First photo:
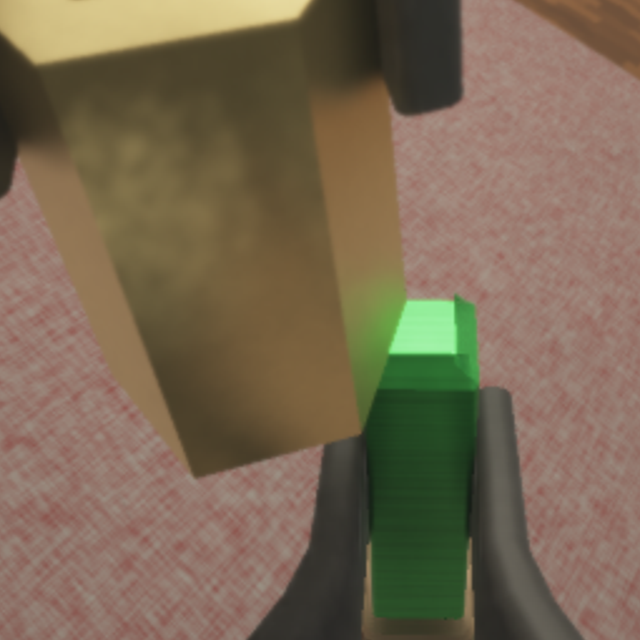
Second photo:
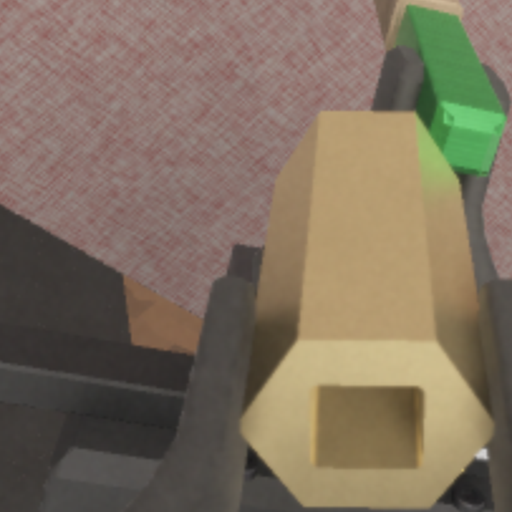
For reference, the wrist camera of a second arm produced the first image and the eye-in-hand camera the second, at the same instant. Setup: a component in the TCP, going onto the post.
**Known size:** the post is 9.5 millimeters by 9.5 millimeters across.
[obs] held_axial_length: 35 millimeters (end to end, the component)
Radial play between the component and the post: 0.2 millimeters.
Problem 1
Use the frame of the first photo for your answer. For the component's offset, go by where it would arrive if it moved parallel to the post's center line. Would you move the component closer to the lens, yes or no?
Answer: No
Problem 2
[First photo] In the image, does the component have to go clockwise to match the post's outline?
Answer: Yes.
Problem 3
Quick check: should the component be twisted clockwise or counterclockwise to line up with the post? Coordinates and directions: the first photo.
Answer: clockwise
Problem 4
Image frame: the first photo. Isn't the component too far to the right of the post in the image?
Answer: No
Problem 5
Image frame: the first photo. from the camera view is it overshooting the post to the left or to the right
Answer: to the left
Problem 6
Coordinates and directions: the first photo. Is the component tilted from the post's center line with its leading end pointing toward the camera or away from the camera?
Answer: away
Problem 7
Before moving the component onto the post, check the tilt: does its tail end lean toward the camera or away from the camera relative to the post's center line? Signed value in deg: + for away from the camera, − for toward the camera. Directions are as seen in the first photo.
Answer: -5
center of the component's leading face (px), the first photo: (264, 339)
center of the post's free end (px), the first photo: (422, 326)
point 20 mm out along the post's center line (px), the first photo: (425, 135)
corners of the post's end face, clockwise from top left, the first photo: (379, 290), (466, 292), (469, 365), (373, 363)
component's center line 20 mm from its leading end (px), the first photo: (217, 147)
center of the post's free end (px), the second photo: (466, 147)
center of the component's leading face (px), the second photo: (367, 178)
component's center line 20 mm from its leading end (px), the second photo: (367, 298)
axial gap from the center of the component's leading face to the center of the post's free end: 3.9 mm
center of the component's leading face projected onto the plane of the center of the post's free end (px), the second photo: (365, 162)
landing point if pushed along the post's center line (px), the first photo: (268, 372)
